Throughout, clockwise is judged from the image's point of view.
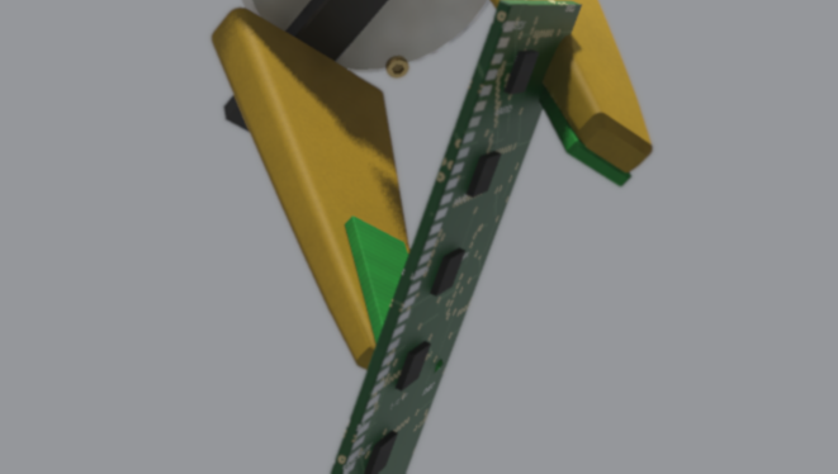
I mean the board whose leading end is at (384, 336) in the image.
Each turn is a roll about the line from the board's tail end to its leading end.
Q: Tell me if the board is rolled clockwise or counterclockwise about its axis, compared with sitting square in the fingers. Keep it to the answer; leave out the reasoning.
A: Counterclockwise
